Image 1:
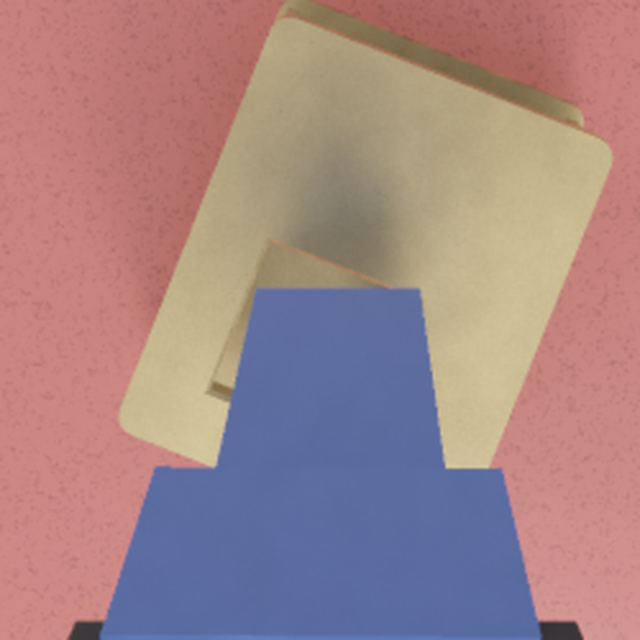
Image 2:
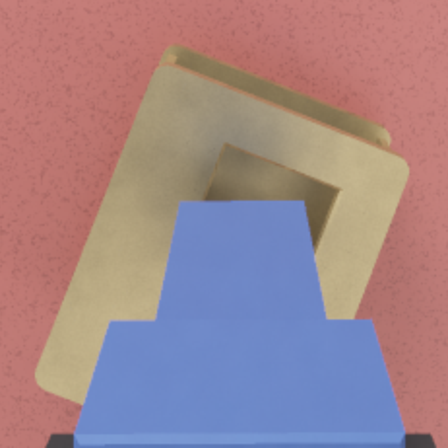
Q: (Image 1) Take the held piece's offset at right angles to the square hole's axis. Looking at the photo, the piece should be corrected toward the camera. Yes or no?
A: No

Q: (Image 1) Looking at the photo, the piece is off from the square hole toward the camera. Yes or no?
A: Yes

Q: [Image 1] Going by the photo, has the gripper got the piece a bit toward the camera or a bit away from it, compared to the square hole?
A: A bit toward the camera, 4 mm.

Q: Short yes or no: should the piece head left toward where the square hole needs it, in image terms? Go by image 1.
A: Yes

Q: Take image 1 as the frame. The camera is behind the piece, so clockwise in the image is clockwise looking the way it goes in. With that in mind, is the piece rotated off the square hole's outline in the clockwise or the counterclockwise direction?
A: It's rotated off in the counterclockwise direction.

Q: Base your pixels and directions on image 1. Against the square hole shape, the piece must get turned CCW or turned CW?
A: CW

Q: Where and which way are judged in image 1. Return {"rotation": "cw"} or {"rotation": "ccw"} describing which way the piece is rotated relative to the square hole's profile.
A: {"rotation": "ccw"}
